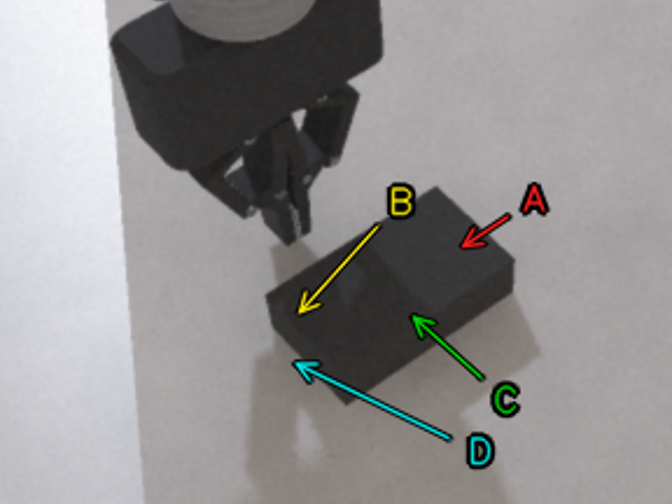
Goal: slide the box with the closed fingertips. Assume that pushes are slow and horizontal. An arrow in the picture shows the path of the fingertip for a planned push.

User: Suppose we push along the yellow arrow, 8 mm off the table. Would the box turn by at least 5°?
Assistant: Yes.
